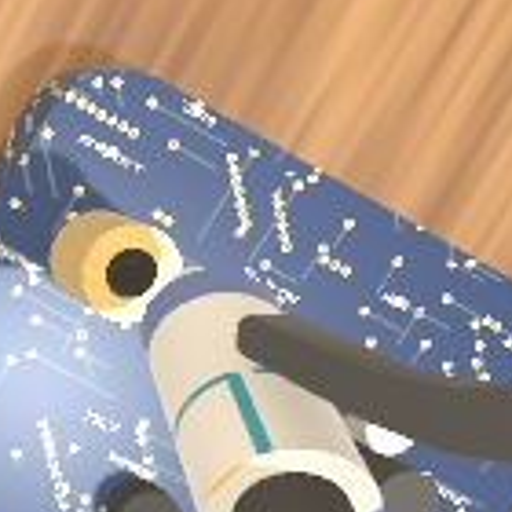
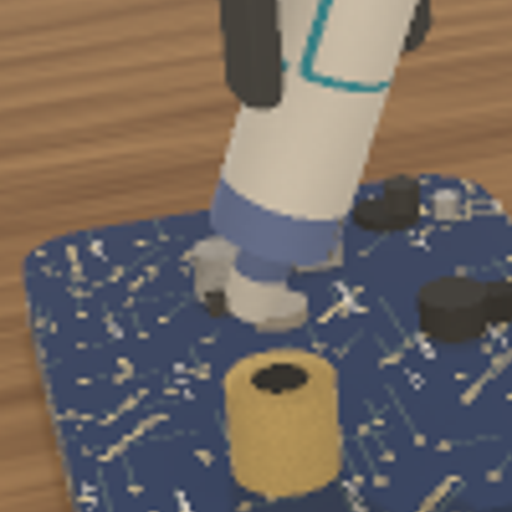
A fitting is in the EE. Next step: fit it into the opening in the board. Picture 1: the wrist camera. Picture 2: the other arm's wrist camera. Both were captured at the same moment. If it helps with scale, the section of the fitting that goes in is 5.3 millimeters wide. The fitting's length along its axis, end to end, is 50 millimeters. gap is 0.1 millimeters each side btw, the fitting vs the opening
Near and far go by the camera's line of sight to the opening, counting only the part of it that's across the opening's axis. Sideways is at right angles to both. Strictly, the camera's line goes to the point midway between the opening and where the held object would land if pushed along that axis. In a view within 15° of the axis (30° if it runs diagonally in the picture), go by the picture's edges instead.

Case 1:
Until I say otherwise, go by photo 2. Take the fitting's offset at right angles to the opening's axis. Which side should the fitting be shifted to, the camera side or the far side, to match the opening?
The camera side, 2.7 mm.

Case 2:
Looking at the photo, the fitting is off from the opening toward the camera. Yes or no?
No

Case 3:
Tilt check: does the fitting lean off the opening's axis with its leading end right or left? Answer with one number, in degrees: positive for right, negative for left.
-20

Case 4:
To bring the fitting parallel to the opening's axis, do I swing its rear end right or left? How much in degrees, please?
Left, 20 degrees

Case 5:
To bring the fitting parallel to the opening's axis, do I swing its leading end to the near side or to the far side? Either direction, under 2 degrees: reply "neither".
neither
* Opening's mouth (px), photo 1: x=131, y=273
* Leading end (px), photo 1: x=191, y=283
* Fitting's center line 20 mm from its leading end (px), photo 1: x=237, y=391
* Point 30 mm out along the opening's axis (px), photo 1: x=283, y=349
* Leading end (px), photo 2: x=248, y=311
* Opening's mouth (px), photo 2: x=279, y=378
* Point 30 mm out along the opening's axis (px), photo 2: x=254, y=83
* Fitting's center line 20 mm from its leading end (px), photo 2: x=306, y=121
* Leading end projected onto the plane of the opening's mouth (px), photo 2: x=252, y=366
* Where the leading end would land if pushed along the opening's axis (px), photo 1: x=166, y=271

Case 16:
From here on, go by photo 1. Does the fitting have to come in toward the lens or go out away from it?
in

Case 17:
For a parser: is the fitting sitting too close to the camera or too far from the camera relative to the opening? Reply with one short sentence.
It is too far from the camera.
